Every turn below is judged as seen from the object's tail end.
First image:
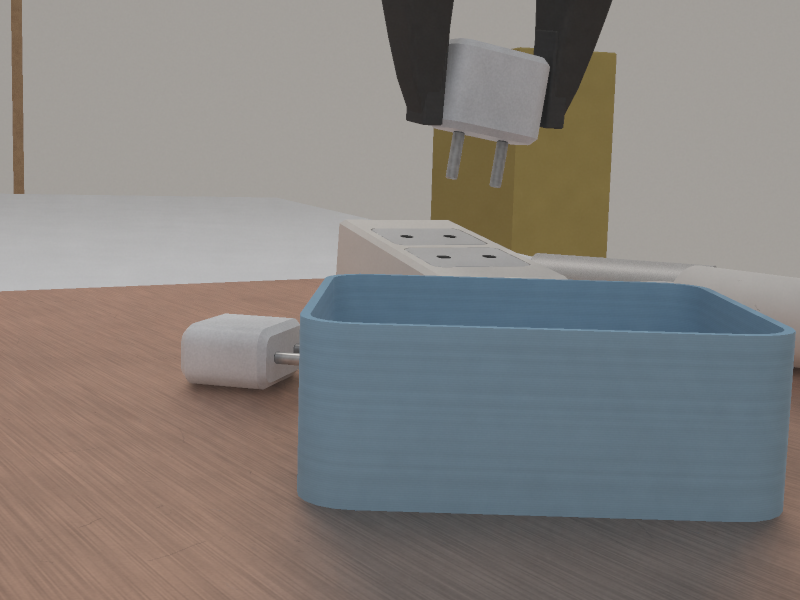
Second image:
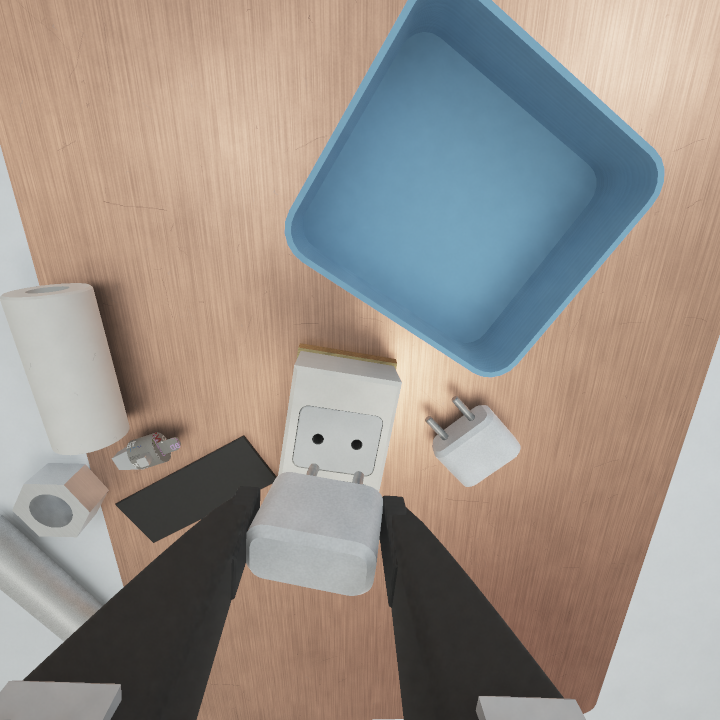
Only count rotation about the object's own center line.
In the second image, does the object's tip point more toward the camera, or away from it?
away
